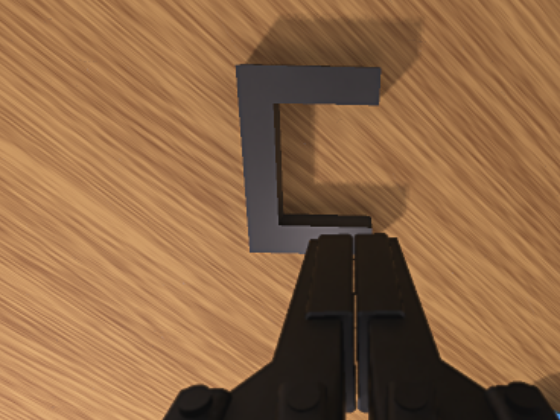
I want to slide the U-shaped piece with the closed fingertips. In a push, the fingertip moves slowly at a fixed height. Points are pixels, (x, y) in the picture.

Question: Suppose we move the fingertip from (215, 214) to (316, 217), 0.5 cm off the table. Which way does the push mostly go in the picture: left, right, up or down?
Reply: right

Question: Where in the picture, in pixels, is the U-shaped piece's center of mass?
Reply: (295, 164)

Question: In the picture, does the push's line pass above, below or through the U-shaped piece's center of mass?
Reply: Below it

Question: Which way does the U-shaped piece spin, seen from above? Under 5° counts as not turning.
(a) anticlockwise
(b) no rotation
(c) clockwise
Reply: a
